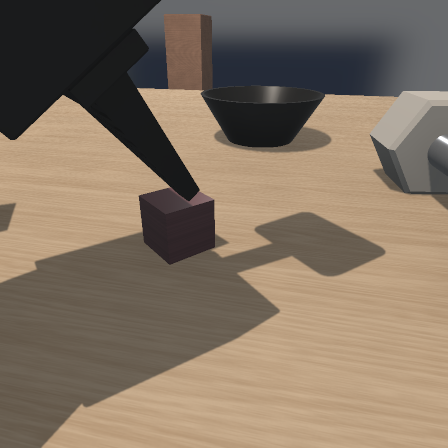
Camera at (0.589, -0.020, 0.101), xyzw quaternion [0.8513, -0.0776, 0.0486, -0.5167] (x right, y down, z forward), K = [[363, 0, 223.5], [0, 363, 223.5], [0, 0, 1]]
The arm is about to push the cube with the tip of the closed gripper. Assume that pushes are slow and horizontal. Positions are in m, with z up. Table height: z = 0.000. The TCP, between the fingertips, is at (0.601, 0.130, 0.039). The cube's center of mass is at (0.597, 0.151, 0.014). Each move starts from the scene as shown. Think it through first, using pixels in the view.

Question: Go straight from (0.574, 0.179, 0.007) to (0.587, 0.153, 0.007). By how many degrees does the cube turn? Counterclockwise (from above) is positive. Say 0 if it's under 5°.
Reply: Center of mass: (177, 221)
Path: (136, 213) to (160, 232)
Looking along the push, its line passes 0.008 m right of the center of mass.
Pushing on the right turns it counterclockwise.
Answer: 39

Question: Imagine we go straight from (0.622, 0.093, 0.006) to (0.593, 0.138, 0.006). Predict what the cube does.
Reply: Center of mass: (177, 221)
Path: (251, 299) to (173, 248)
Looking along the push, its line passes 0.010 m left of the center of mass.
Pushing on the left turns it clockwise.
Answer: It slides, and turns clockwise by about 35° (seen from above).

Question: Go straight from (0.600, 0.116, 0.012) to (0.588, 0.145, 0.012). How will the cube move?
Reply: Center of mass: (177, 221)
Path: (190, 259) to (162, 230)
Looking along the push, its line passes 0.010 m left of the center of mass.
Pushing on the left turns it clockwise.
Answer: It slides, and turns clockwise by about 45° (seen from above).

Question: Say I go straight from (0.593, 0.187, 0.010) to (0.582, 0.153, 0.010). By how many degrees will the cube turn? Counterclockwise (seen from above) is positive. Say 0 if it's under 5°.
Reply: Center of mass: (177, 221)
Path: (168, 201) to (149, 229)
Looking along the push, its line passes 0.015 m right of the center of mass.
Pushing on the right turns it counterclockwise.
Answer: 38

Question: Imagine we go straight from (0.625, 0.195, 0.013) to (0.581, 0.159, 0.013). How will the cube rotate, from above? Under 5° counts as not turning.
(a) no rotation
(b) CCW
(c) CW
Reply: Center of mass: (177, 221)
Path: (217, 189) to (148, 219)
Looking along the push, its line passes 0.016 m right of the center of mass.
Pushing on the right turns it counterclockwise.
Answer: b
